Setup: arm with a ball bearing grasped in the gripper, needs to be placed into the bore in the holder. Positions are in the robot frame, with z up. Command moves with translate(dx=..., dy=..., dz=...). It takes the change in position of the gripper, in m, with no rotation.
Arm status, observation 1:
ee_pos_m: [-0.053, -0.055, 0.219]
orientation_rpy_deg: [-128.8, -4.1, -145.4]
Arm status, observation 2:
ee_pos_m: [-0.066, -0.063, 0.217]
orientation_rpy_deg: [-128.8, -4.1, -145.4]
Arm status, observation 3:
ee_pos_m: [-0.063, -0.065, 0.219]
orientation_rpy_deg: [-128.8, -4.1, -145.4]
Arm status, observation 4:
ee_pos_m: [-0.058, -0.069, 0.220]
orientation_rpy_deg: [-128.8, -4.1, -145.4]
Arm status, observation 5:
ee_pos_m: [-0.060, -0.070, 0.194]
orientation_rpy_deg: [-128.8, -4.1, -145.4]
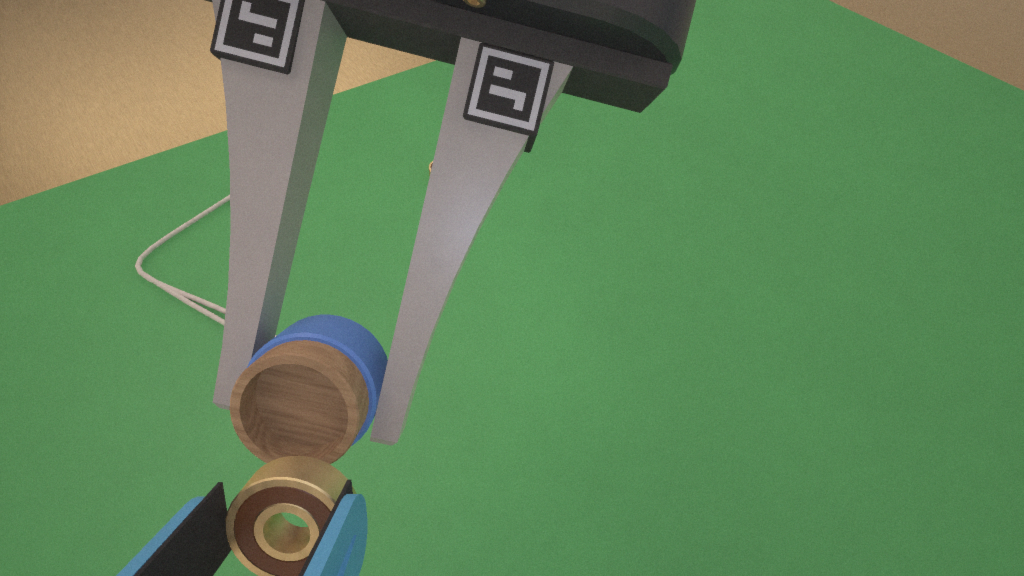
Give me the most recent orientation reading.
[-128.8, -4.1, -145.4]

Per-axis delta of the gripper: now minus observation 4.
[-0.002, -0.001, -0.026]

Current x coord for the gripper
-0.060 m
